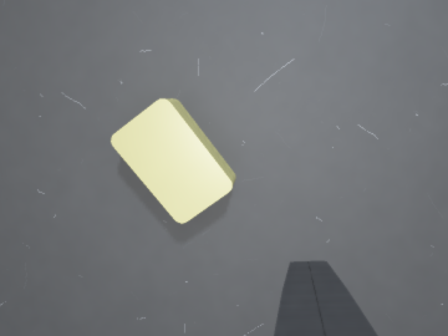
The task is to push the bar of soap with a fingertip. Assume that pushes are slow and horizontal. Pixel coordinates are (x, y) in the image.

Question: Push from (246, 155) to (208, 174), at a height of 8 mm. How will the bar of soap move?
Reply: It slides, and turns clockwise by about 20° (seen from above).
